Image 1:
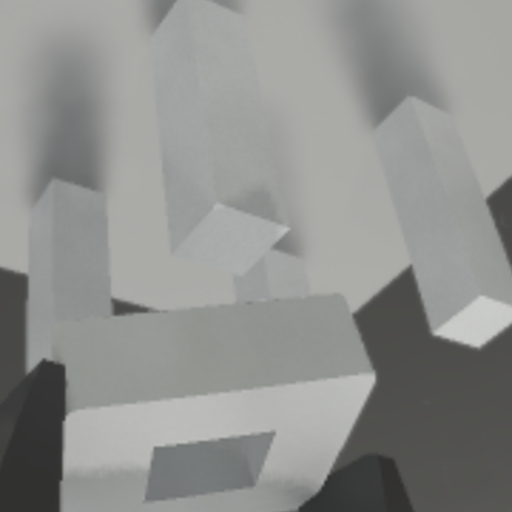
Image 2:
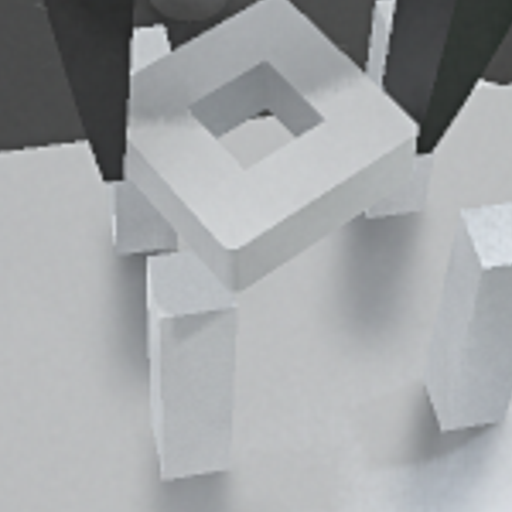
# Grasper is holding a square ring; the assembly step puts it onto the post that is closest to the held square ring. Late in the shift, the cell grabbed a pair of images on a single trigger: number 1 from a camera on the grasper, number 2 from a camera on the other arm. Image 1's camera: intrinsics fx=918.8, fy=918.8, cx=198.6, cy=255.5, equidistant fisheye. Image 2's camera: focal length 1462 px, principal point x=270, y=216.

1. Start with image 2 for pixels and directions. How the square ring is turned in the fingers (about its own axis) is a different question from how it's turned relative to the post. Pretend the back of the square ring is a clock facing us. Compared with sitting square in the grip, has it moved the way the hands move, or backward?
It has moved backward, 25°.
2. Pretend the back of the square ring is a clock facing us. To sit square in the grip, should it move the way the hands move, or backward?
It should move the way the hands move, 25°.
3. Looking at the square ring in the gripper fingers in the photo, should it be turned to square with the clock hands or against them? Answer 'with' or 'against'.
with
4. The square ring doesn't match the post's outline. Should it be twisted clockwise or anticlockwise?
clockwise
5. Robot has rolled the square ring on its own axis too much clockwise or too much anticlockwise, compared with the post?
anticlockwise
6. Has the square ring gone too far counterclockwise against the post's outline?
Yes
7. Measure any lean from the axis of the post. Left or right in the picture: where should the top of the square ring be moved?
Right
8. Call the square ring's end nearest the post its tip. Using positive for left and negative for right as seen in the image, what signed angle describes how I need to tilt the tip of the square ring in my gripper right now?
4°
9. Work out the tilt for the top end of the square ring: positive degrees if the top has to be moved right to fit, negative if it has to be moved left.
+4°
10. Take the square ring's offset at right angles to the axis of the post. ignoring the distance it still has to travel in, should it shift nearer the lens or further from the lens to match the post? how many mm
nearer the lens, 2.6 mm
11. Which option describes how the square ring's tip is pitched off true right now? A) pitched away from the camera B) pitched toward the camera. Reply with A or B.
A
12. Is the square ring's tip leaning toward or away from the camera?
It's leaning away from the camera.
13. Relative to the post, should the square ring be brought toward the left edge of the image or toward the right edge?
It should be brought toward the left edge.
